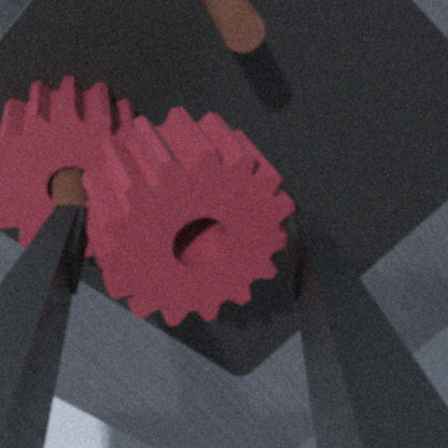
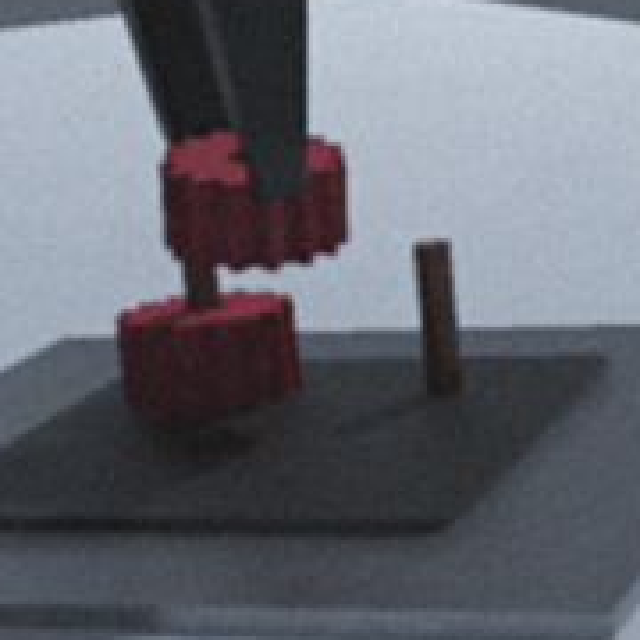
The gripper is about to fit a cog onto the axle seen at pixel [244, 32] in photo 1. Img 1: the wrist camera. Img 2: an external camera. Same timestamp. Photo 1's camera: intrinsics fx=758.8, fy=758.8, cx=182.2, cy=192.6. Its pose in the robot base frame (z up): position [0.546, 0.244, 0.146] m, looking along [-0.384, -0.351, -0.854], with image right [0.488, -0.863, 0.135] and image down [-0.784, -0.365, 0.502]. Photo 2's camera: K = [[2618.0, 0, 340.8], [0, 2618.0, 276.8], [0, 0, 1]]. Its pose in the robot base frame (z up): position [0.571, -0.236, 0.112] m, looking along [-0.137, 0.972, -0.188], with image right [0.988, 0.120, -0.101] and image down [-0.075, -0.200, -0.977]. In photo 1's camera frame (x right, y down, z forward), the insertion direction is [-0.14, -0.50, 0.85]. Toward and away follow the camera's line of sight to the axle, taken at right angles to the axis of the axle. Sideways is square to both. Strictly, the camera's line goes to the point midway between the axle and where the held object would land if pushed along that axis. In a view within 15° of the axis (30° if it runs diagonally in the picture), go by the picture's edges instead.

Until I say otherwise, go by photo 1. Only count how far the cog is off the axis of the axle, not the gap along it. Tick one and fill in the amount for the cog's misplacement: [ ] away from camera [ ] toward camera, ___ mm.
Away from camera, 21.2 mm
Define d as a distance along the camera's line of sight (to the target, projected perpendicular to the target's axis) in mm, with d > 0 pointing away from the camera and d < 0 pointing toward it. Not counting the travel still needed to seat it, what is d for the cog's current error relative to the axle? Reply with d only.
21.2
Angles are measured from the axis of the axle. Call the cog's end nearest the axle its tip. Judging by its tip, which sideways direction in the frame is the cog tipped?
Left
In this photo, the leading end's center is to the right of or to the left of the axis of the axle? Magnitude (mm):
Left, 20.9 mm
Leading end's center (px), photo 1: [170, 193]
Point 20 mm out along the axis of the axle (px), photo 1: [274, 79]
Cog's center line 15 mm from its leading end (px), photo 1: [198, 240]
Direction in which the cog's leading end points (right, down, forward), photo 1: [-0.30, -0.48, 0.82]
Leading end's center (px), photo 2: [256, 242]
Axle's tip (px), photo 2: [431, 242]
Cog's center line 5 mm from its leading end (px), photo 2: [255, 214]
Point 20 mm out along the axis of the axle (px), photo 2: [420, 127]
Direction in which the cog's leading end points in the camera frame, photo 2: [0.03, 0.94, 0.34]
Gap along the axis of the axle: 2.9 mm
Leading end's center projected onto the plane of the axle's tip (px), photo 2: [258, 259]
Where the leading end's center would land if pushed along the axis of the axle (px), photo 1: [168, 185]
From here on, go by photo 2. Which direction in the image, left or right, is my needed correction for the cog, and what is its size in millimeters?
Right, 29.7 mm
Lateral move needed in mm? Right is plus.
29.7 mm
